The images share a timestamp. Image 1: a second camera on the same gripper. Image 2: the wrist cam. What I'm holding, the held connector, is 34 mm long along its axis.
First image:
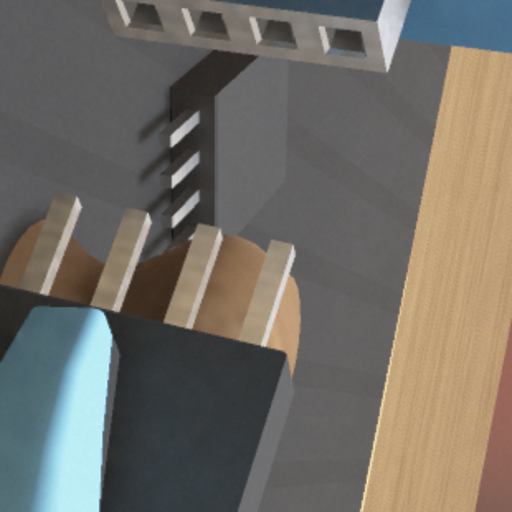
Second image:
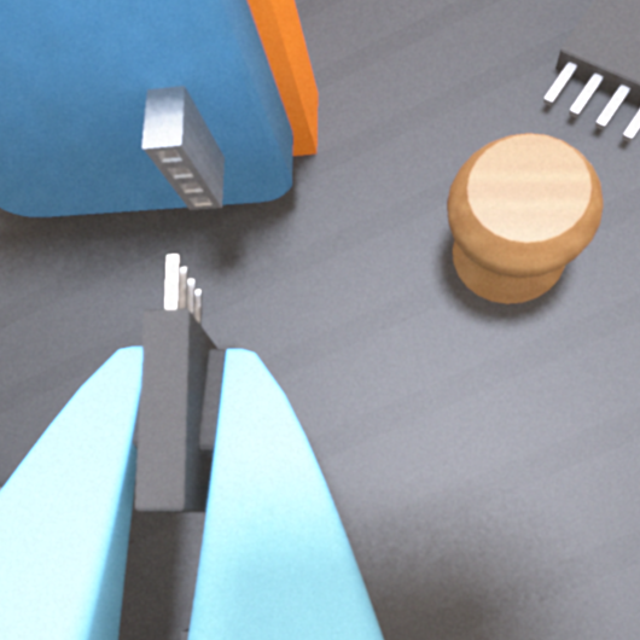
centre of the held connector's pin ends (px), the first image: (174, 223)
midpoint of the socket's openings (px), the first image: (239, 29)
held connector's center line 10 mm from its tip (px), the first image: (127, 355)
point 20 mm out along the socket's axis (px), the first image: (148, 271)
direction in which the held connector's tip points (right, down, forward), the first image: [0.29, -0.89, 0.36]
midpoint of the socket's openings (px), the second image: (185, 180)
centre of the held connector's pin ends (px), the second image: (186, 275)
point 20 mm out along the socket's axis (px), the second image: (177, 304)
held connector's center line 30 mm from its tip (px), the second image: (180, 481)
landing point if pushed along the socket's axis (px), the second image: (192, 179)
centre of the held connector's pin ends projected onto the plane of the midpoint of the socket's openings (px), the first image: (243, 38)
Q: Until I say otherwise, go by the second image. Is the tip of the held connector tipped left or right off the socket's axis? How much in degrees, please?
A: left, 1.7 degrees
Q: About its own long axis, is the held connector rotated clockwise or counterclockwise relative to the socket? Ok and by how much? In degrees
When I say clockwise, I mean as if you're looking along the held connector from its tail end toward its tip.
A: clockwise, 6.0 degrees
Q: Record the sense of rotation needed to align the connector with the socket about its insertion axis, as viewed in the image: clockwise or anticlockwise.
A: anticlockwise
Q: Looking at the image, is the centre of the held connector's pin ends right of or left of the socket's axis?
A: right
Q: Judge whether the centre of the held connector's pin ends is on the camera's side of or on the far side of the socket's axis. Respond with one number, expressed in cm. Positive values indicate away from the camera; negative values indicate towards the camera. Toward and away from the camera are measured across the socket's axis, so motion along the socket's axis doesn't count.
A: -0.04
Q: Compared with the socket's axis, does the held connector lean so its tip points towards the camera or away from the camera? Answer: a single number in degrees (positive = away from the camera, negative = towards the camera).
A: 0.7
